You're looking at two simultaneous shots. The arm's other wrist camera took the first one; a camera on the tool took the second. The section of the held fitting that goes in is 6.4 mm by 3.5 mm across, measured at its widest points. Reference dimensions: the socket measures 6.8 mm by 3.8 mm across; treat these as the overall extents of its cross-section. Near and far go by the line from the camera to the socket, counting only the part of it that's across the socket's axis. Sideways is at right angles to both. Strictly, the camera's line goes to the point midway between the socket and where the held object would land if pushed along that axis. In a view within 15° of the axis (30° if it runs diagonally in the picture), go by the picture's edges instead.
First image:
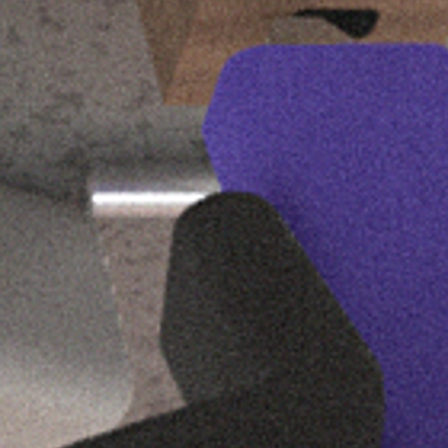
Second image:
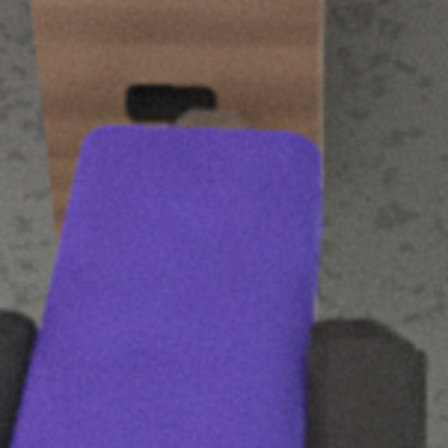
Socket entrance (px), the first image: (331, 24)
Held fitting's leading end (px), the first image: (295, 26)
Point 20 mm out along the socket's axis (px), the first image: (416, 247)
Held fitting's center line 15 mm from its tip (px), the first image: (361, 185)
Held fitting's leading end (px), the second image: (213, 121)
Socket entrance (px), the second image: (171, 104)
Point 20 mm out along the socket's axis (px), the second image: (138, 309)
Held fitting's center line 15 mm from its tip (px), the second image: (190, 277)
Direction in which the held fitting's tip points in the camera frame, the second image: [0.04, -0.60, 0.80]
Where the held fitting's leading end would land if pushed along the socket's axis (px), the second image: (214, 113)
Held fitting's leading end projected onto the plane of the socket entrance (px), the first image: (292, 18)
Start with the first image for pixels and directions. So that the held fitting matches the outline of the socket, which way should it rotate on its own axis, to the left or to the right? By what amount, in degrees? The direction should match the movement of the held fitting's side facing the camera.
0°
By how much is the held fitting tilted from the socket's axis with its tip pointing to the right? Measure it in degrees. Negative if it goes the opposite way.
-2
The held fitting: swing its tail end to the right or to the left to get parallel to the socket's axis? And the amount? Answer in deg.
2° left
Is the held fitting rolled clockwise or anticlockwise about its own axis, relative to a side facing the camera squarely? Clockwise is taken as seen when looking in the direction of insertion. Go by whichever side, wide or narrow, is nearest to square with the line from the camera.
Clockwise
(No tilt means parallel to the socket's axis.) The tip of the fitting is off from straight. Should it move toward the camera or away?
toward
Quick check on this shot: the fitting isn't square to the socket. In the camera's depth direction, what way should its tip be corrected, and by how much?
Toward the camera, 2°
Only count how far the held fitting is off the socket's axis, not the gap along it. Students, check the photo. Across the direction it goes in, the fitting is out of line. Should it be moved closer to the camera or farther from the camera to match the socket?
Farther
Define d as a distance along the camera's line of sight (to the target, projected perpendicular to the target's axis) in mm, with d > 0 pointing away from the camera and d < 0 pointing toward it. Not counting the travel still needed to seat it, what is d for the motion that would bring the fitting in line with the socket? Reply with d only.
2
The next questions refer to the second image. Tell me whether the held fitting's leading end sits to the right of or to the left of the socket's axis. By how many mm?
3 mm right
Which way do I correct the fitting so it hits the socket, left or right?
left
